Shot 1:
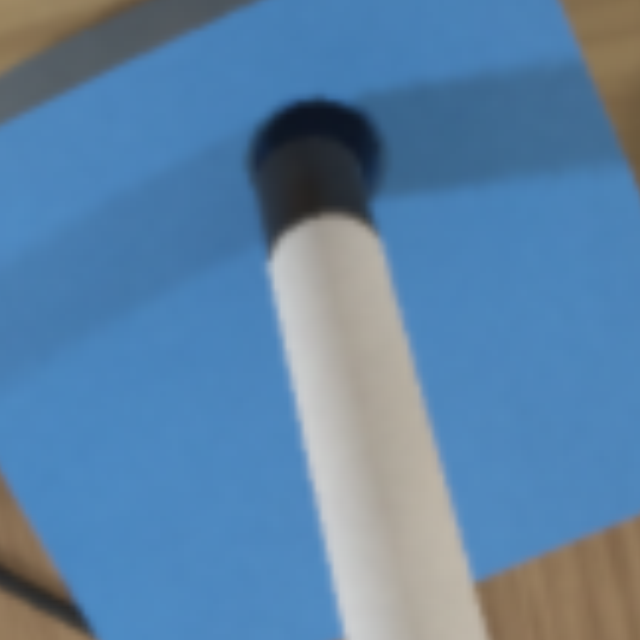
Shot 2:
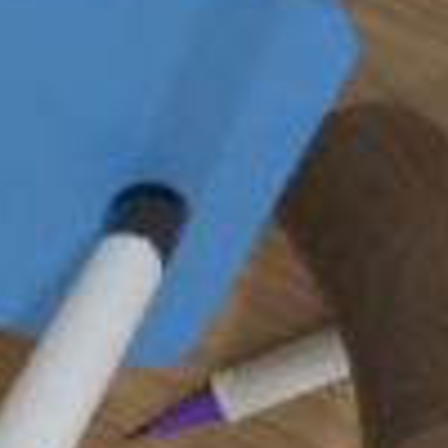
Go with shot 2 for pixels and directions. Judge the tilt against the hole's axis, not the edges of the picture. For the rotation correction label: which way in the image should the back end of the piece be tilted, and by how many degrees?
Right, 18°

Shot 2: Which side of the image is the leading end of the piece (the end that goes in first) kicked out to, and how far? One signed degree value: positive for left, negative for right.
-18°

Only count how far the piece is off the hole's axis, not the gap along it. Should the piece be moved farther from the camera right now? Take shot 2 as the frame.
Yes

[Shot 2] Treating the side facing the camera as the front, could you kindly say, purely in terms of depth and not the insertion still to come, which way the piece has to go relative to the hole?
Toward the back

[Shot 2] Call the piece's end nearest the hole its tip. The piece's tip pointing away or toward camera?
away

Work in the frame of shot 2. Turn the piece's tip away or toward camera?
toward
